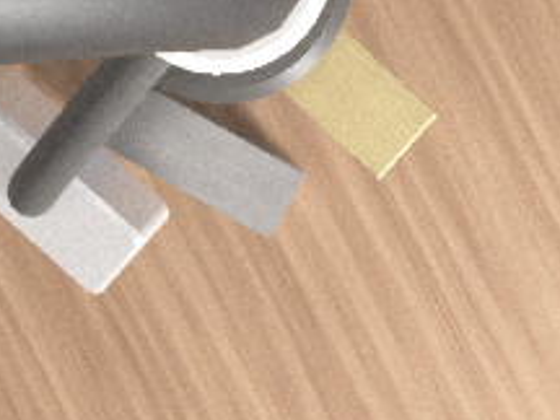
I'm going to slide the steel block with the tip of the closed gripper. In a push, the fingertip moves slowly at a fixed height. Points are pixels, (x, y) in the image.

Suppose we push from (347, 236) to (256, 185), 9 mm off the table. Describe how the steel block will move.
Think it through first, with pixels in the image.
In the image, it goes mostly left.
The center of mass is at (198, 154).
The push's line passes through the center of mass.
Pushing left, through the center of mass, slides it with almost no turn.
Answer: It slides along with almost no turn.
